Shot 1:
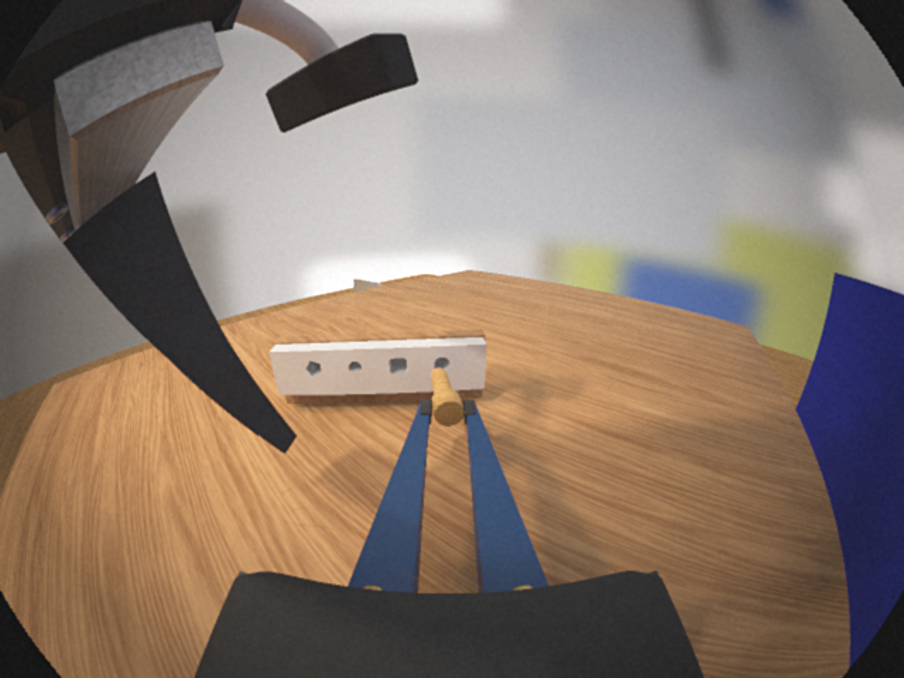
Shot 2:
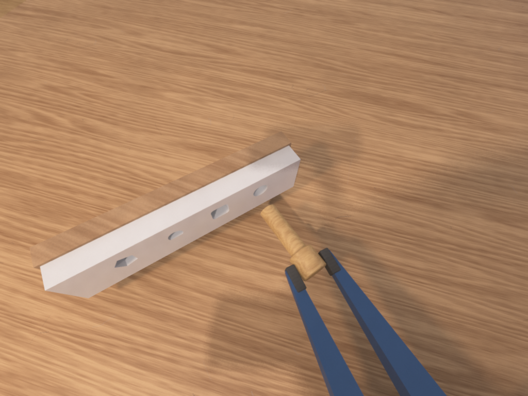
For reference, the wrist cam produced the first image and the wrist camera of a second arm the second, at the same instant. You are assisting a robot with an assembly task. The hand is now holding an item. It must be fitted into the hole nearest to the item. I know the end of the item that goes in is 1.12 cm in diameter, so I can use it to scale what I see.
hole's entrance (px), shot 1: (442, 364)
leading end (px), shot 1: (438, 375)
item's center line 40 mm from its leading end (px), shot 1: (446, 405)
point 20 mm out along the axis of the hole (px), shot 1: (444, 377)
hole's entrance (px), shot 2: (260, 190)
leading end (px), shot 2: (267, 210)
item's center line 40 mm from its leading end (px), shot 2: (305, 259)
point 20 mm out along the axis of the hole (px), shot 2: (276, 213)
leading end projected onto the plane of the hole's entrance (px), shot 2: (256, 193)
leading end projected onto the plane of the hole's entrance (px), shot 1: (437, 366)
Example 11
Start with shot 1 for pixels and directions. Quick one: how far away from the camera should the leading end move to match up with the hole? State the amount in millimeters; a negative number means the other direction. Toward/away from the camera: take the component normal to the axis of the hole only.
0
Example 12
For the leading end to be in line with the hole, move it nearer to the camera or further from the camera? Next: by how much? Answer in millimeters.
0 mm
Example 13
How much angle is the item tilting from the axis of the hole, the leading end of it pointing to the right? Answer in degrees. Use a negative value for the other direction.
-2
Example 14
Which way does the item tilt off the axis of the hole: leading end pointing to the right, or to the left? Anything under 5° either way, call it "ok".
ok
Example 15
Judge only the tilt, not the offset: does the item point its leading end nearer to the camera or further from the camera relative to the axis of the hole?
further
